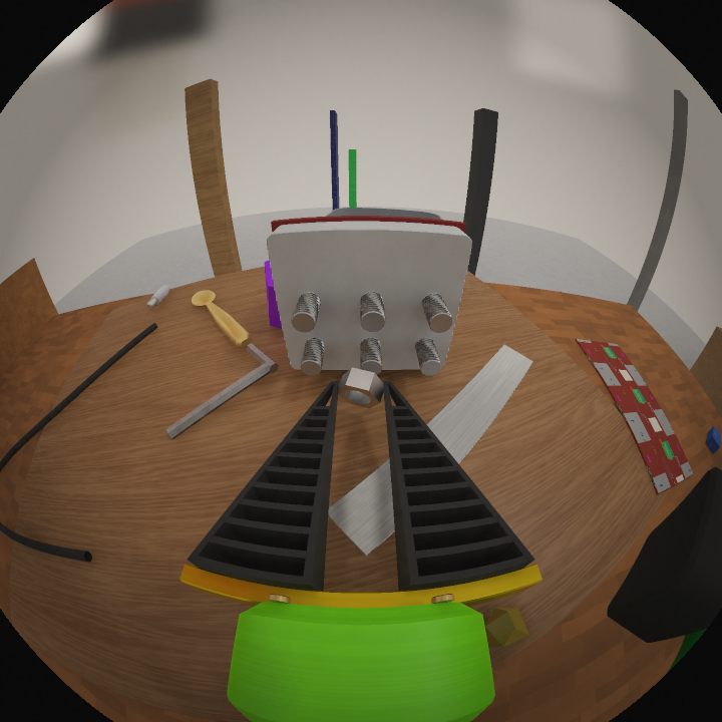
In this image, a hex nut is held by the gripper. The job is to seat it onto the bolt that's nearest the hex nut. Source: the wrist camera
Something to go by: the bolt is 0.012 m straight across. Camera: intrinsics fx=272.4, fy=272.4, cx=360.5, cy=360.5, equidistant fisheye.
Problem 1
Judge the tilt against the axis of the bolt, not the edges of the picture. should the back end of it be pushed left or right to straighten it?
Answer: right
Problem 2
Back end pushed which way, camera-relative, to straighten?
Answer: Toward the camera.
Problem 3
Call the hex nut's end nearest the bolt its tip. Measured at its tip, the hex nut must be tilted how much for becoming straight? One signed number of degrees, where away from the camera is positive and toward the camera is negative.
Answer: +12.8°
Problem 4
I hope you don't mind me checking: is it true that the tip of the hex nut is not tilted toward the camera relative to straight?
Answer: No
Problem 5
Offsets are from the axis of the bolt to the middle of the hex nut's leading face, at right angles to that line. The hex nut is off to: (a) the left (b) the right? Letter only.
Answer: a
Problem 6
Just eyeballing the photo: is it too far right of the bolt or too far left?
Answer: It's too far left.
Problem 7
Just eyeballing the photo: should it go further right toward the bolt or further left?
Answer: It should go further right.
